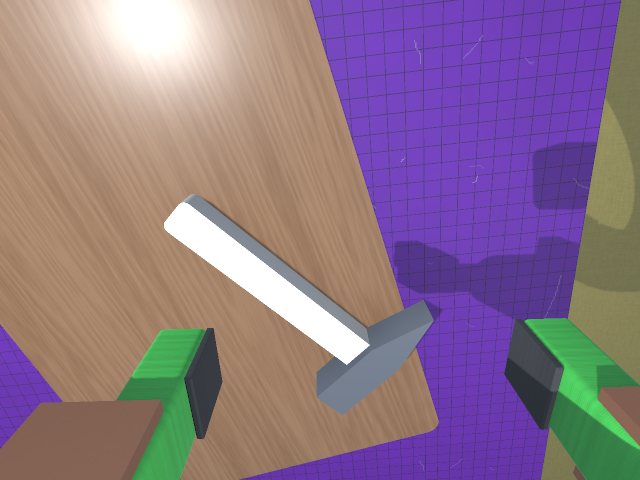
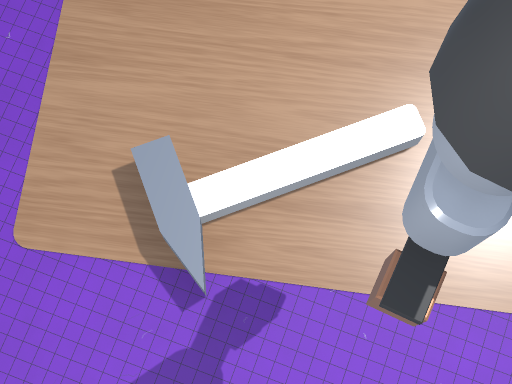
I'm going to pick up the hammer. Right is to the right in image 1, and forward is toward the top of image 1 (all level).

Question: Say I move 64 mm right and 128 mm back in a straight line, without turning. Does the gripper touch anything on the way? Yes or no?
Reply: No
